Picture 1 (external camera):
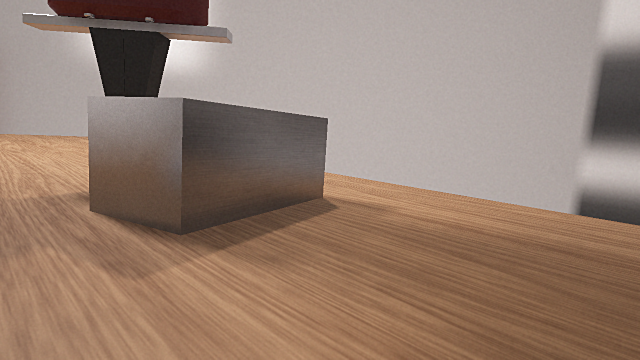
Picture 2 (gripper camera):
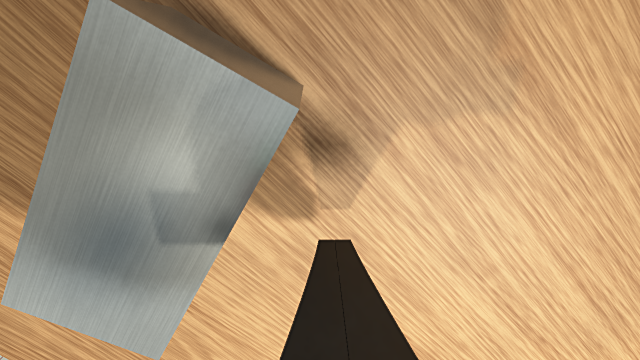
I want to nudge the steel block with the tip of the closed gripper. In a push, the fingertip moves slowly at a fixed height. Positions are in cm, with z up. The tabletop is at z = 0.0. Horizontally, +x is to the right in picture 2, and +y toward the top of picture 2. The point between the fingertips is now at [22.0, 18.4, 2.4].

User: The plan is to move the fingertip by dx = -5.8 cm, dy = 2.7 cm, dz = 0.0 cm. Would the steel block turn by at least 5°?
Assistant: No

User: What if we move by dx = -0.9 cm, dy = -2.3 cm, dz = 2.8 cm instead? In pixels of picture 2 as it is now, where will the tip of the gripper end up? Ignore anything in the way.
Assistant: [315, 341]
